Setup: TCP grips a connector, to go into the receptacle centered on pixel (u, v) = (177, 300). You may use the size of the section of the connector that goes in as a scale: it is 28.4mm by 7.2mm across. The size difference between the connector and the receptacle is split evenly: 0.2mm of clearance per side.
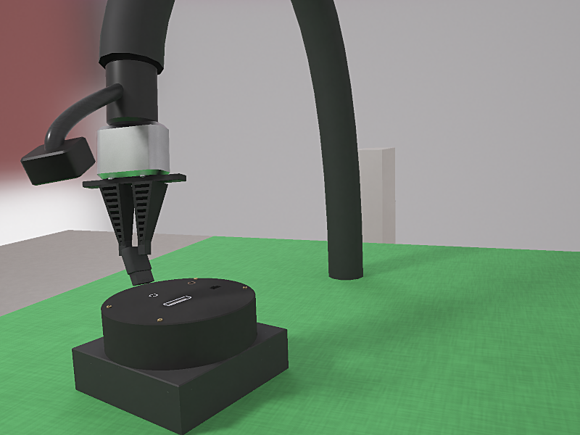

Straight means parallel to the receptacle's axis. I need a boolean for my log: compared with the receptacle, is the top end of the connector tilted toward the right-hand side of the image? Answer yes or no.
no

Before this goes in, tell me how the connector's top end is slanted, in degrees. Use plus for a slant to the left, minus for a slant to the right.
+14°

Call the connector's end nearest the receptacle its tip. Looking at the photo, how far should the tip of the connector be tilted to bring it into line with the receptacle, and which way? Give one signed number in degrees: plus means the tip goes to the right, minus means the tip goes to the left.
-14°

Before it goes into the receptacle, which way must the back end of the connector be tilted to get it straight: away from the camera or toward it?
The back end must be tilted 20° toward the camera.

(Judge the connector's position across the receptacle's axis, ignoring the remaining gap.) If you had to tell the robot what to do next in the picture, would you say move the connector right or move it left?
I'd say move it right.

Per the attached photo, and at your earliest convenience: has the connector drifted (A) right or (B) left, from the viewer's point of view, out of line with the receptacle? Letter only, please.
B
